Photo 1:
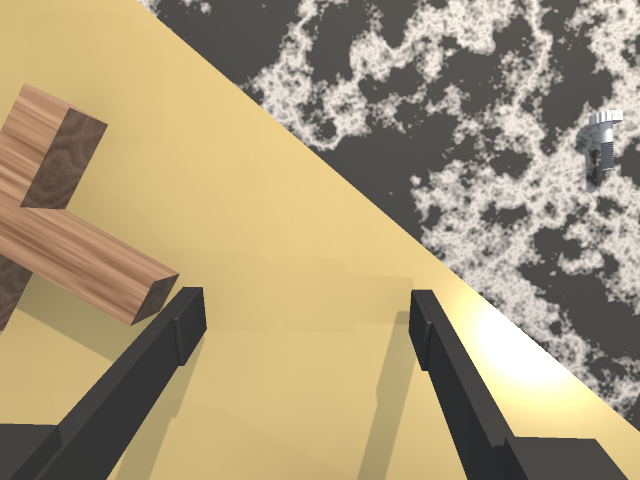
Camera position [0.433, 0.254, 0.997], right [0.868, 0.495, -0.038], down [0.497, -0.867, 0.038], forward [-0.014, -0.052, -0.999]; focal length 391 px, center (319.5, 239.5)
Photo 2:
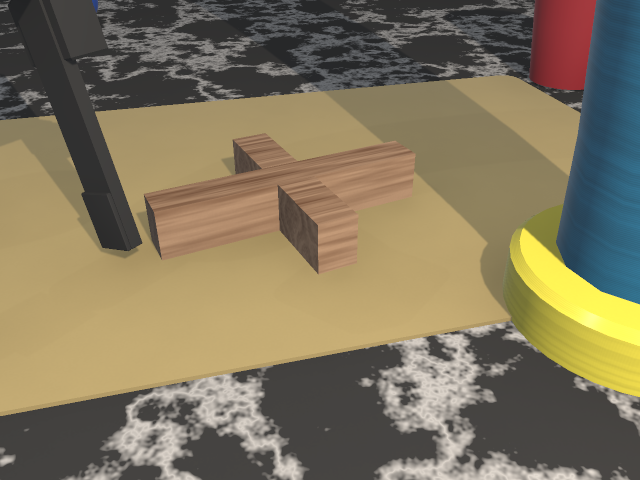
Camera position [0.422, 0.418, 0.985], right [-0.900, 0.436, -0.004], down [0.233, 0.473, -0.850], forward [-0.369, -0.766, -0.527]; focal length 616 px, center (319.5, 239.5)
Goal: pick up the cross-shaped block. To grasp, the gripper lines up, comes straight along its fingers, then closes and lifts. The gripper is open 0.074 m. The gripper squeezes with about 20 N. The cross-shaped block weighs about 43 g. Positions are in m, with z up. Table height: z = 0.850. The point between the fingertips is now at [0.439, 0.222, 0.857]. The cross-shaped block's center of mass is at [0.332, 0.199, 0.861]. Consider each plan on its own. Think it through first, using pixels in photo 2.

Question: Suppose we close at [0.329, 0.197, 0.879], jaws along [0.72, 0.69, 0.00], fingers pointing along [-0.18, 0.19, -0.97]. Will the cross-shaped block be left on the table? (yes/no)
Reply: Open fingertips: [254, 192] and [322, 124]
Their height above the table: 0.029 m
Way in: clear.
Between the pads: nothing. They close 0.005 m short of it.
Answer: yes

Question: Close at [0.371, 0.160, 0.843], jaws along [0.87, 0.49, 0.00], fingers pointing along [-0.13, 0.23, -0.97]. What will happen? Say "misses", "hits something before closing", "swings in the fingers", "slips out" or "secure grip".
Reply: Open fingertips: [118, 247] and [233, 183]
Their height above the table: -0.007 m
Way in: a finger hits the table at [97, 228].
Answer: hits something before closing
